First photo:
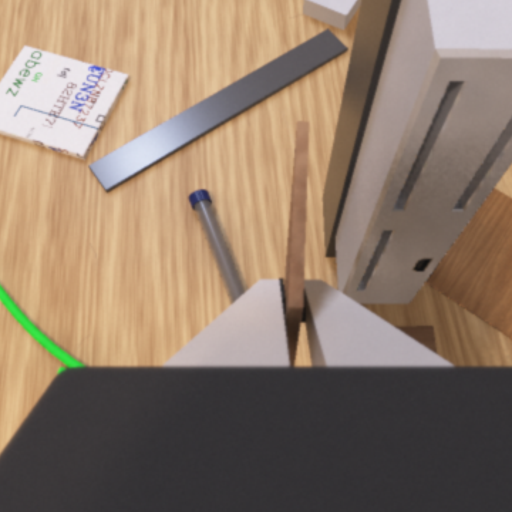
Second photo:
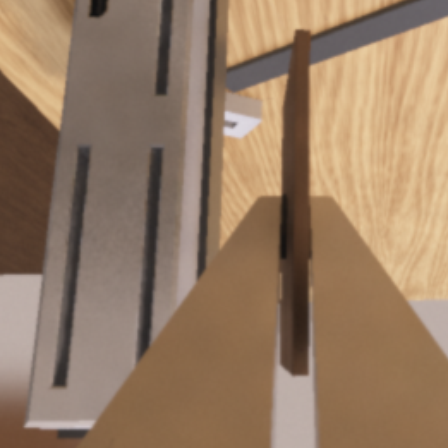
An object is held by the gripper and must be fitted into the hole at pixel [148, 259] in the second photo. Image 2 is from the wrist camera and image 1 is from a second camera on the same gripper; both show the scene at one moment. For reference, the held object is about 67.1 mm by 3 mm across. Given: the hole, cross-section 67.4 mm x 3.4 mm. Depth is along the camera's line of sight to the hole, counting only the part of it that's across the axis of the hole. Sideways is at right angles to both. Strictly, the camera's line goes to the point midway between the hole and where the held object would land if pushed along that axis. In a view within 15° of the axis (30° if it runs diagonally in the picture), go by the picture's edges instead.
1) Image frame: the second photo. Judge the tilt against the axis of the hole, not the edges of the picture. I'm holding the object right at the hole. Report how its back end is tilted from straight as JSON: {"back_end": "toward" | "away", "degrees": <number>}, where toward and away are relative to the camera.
{"back_end": "toward", "degrees": 9}
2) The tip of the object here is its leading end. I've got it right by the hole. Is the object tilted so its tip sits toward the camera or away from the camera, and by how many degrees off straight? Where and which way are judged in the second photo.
Tip away from the camera, 9°
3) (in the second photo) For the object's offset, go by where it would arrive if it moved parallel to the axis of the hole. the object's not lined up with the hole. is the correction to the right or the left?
to the left
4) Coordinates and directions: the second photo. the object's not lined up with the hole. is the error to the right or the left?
to the right
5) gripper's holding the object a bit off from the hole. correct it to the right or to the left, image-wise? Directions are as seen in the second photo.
to the left
